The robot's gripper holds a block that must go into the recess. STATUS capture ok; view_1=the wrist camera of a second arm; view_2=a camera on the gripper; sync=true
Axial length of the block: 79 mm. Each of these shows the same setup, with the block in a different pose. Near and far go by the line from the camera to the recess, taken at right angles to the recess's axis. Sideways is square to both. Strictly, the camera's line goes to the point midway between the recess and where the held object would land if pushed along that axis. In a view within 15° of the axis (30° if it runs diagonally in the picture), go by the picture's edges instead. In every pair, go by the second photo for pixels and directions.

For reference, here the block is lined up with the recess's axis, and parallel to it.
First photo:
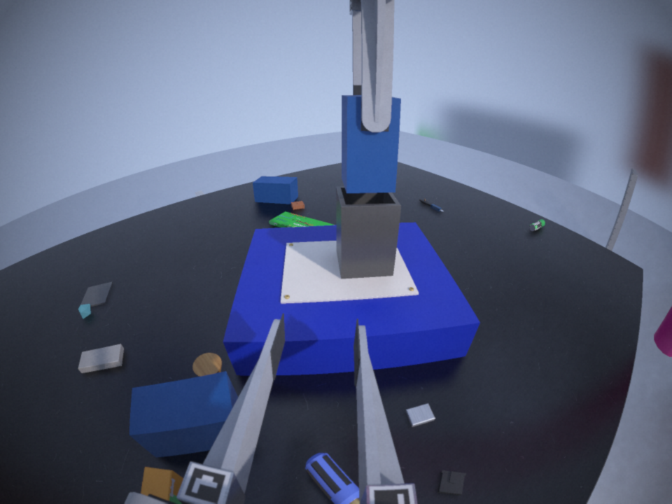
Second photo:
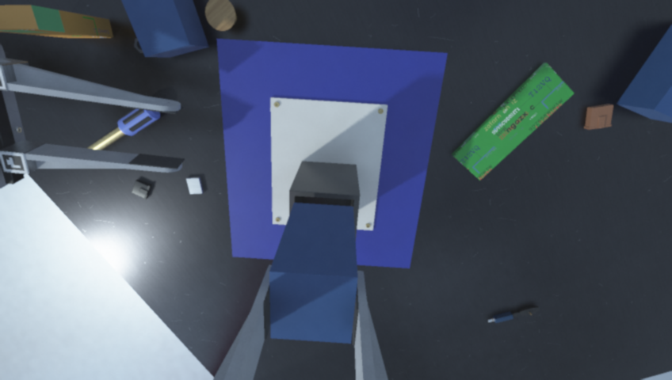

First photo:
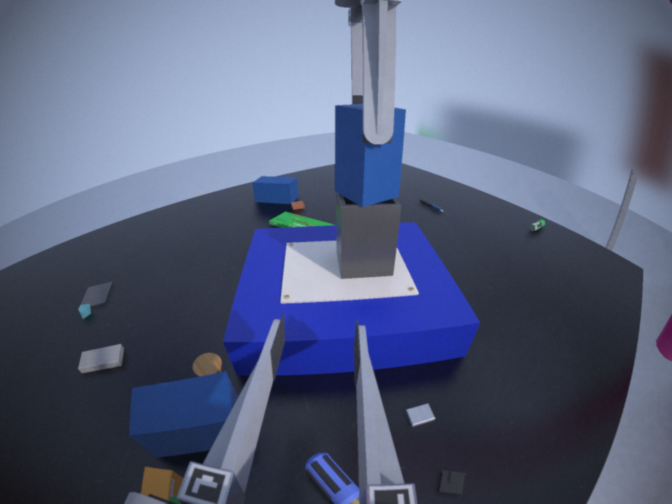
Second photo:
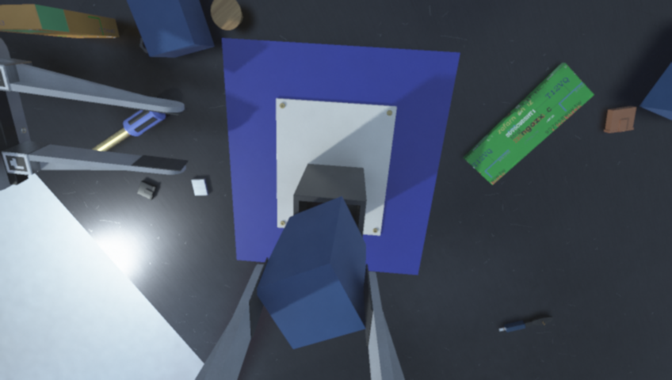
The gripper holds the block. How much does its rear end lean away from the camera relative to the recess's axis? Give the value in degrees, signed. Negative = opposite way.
0
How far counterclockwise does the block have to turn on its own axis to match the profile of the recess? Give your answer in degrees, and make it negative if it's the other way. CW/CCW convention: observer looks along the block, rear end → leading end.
-29
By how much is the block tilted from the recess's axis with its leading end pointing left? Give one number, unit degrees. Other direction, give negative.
-2
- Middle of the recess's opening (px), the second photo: [328, 230]
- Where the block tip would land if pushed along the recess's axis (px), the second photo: [328, 229]
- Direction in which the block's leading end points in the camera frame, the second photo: [0.09, -0.37, 0.92]

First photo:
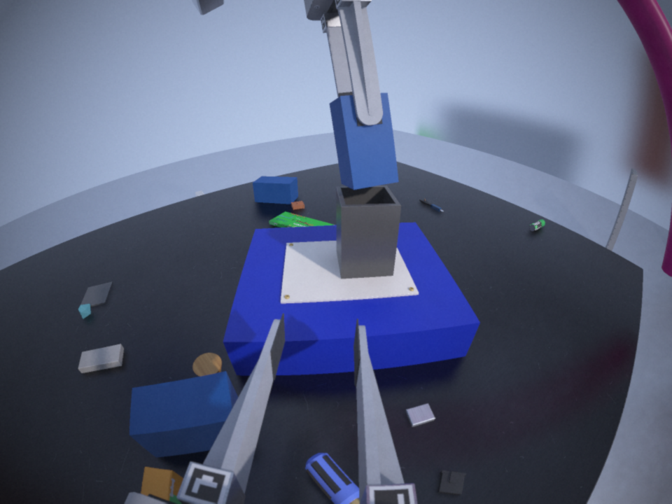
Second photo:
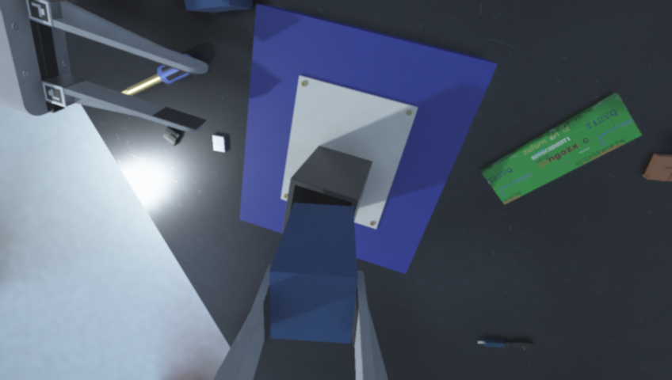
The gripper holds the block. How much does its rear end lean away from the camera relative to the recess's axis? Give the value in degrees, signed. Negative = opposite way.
-9
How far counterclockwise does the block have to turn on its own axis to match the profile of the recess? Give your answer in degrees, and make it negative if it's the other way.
-10
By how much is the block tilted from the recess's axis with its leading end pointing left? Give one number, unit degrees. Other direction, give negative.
9
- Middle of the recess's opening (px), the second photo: [317, 218]
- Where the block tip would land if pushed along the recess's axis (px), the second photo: [325, 223]
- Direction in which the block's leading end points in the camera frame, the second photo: [0.03, -0.37, 0.93]

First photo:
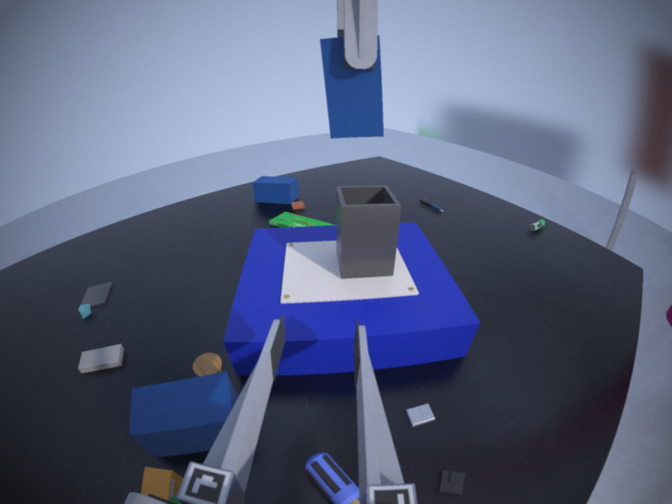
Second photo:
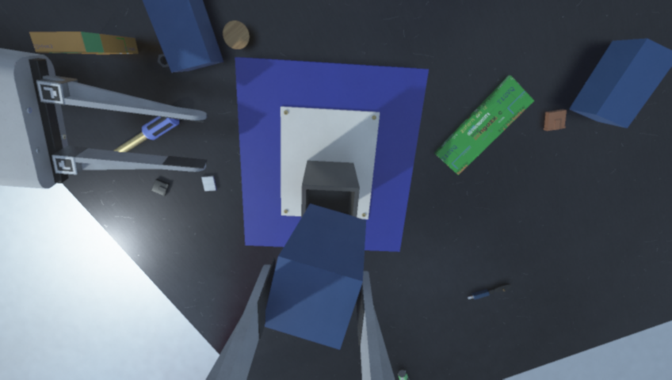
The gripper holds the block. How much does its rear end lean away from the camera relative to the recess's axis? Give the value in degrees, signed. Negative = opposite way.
-6
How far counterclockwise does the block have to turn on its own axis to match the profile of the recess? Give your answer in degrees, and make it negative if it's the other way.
11
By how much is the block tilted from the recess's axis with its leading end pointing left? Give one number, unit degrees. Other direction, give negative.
-8
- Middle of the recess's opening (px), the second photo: [329, 212]
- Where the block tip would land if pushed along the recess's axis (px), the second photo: [330, 203]
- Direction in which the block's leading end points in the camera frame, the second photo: [0.12, -0.28, 0.95]

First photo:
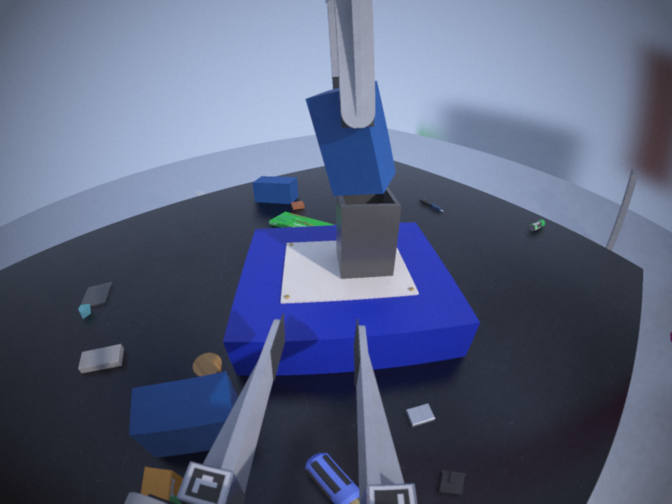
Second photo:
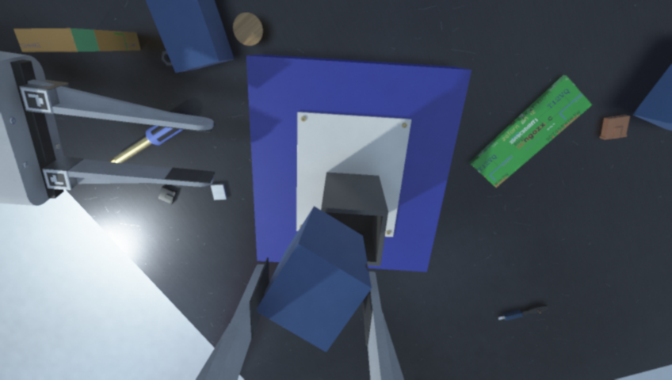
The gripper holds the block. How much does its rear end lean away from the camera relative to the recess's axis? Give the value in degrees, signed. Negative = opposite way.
-14
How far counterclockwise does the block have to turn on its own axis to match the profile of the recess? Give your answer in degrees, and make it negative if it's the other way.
28
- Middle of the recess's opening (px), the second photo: [352, 238]
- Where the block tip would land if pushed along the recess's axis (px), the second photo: [324, 230]
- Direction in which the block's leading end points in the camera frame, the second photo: [0.03, -0.18, 0.98]

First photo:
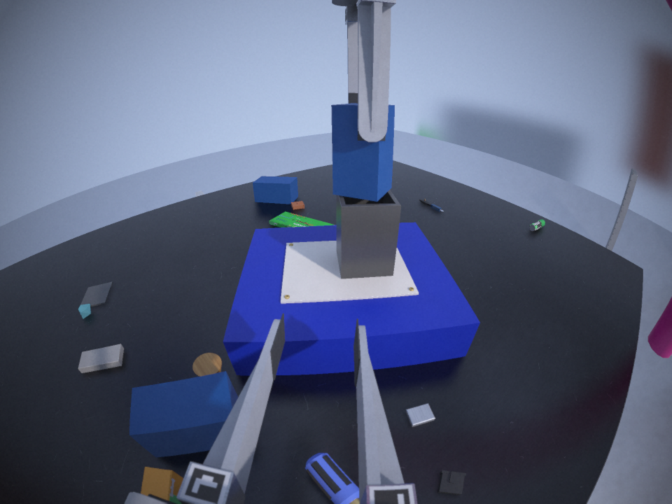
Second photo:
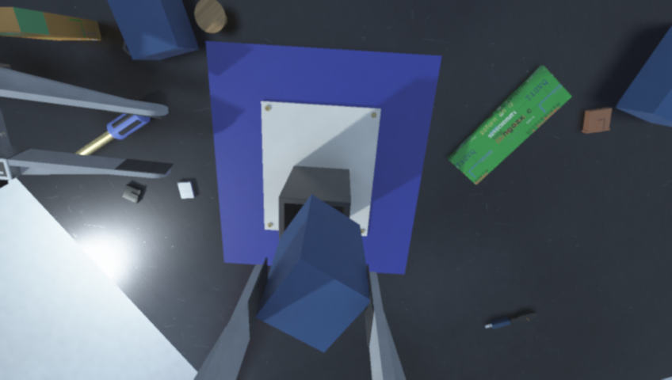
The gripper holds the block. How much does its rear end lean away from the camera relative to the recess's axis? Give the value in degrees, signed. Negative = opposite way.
-1
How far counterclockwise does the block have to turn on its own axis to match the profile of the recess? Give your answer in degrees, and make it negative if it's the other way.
32
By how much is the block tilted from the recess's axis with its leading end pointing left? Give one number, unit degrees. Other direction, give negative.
1
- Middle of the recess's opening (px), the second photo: [313, 231]
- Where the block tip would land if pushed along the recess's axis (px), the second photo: [320, 229]
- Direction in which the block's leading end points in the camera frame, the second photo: [0.00, -0.37, 0.93]
